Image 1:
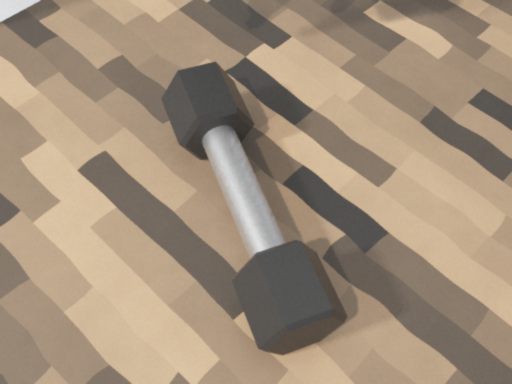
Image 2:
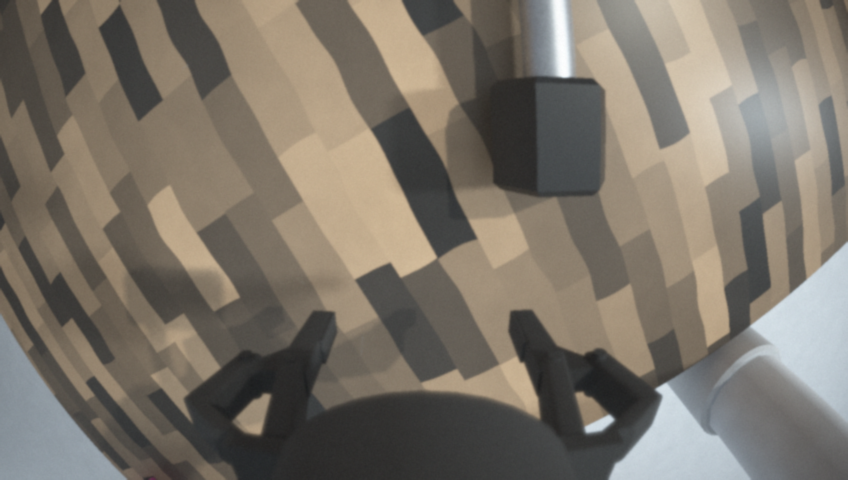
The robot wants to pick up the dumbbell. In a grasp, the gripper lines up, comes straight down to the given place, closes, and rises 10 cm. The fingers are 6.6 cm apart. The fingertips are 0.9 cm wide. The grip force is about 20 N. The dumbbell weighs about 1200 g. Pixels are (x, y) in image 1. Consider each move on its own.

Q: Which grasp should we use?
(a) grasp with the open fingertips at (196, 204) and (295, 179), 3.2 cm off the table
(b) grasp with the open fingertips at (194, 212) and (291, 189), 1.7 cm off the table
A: (b)
